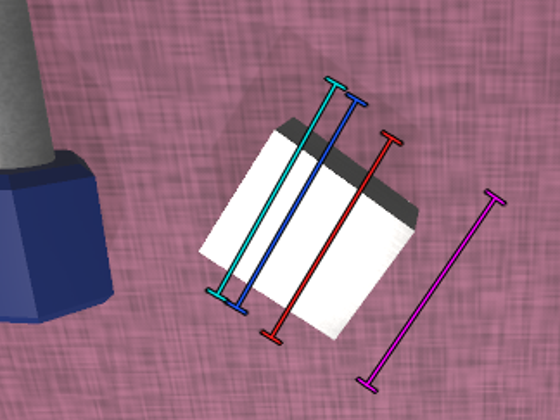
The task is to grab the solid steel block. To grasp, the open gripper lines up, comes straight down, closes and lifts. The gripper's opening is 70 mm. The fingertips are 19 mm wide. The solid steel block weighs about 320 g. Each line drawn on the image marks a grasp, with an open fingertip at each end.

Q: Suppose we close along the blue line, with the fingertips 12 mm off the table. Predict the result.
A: It's held firmly, and lifts cleanly.
